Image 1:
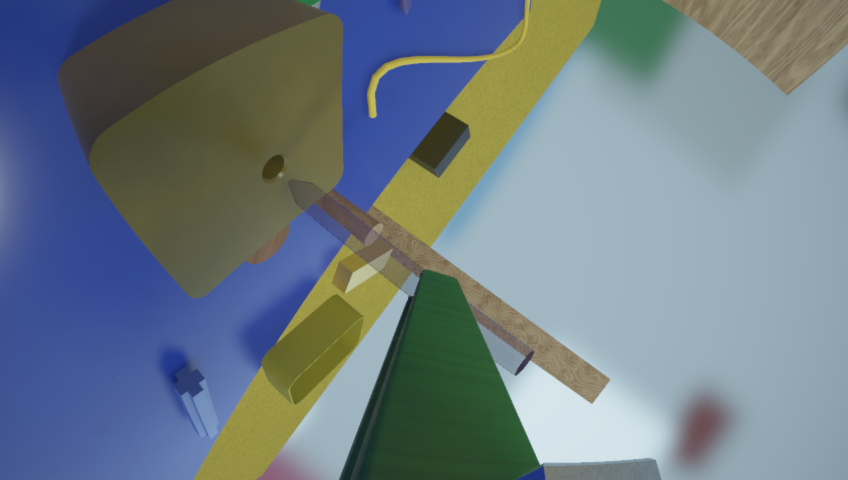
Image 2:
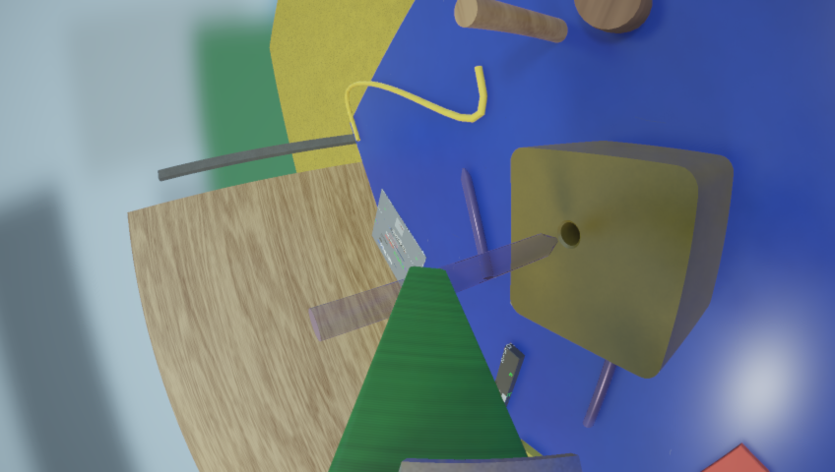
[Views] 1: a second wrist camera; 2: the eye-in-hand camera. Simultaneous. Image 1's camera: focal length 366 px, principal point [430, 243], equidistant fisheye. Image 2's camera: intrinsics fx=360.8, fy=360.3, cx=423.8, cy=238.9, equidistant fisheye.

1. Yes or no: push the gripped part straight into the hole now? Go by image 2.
Yes. It's lined up and straight, so guide it straight in.
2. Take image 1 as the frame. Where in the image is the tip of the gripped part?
[290, 181]
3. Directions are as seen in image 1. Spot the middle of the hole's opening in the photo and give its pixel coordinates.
[275, 168]
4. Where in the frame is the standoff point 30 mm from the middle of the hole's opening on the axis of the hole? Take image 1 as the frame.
[331, 214]
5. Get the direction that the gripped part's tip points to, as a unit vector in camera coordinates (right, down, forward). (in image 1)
[-0.79, -0.58, 0.21]
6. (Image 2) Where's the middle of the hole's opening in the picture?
[568, 234]
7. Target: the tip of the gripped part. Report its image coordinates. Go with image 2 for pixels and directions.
[555, 240]
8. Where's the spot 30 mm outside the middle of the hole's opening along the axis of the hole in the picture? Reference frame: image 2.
[520, 253]
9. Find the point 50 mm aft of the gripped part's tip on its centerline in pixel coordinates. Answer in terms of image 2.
[456, 277]
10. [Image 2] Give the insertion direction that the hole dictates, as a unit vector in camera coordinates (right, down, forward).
[0.84, -0.23, 0.49]
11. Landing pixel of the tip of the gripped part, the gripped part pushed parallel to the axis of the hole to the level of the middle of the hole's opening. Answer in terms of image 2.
[569, 234]
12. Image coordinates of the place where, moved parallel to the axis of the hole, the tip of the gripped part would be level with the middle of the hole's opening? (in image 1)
[274, 169]
